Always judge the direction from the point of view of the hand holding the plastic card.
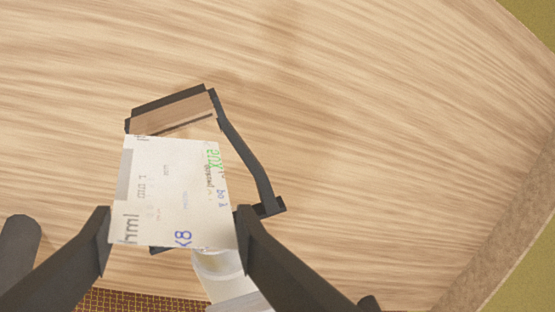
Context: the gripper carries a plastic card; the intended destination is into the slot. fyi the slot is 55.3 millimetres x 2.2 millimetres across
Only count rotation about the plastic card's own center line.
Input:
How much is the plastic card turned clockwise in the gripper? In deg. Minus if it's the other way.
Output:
7
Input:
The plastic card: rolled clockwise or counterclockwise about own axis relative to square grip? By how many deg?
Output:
Clockwise, 7 degrees
